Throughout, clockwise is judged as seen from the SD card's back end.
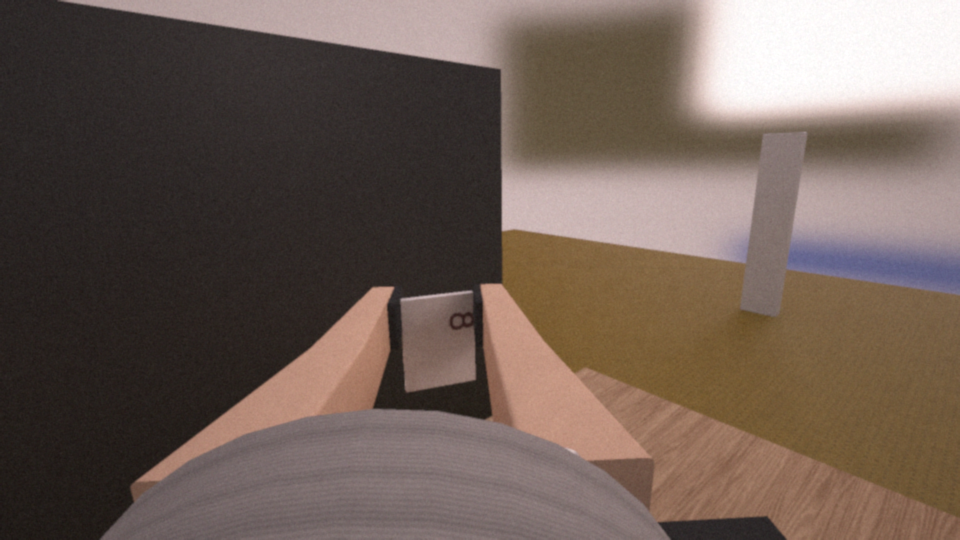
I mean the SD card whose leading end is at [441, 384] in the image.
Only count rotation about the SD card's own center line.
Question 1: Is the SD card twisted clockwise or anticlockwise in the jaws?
Anticlockwise
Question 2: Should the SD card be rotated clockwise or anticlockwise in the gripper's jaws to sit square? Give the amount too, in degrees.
Clockwise, 16°
